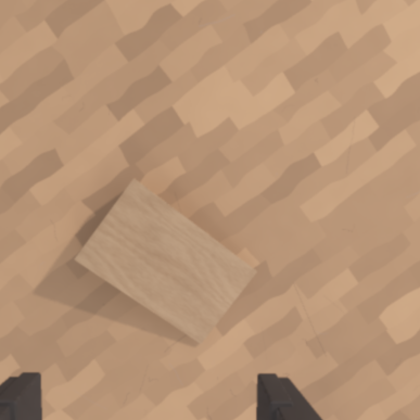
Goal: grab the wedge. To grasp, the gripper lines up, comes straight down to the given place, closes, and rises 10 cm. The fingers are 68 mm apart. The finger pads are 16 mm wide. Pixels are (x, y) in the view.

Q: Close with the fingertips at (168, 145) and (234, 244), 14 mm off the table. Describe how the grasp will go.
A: The fingers miss it, and close on air.
